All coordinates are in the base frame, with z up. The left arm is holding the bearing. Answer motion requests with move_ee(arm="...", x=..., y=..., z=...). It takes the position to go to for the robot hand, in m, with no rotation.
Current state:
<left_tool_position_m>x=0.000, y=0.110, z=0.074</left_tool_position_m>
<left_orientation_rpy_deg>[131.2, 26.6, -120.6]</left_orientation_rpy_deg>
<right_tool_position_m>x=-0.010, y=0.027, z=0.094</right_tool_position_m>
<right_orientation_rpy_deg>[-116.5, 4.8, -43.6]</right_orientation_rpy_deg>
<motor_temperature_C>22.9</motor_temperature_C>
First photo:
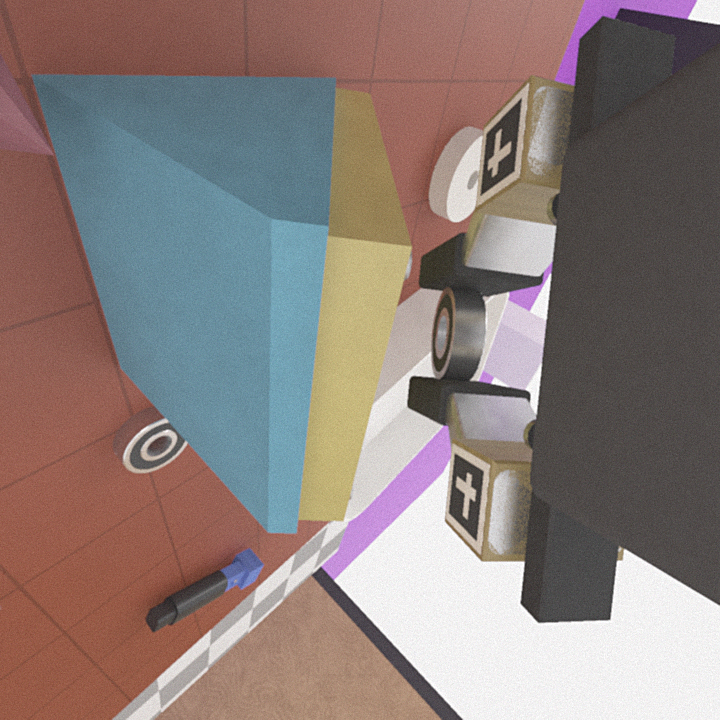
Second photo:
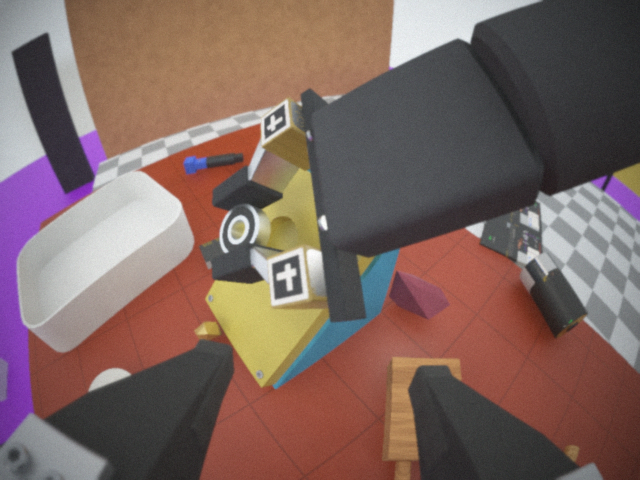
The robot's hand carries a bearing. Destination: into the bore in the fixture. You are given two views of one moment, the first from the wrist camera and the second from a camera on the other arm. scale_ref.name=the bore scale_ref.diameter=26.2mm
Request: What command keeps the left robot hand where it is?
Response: move_ee(arm="left", x=0.000, y=0.110, z=0.074)
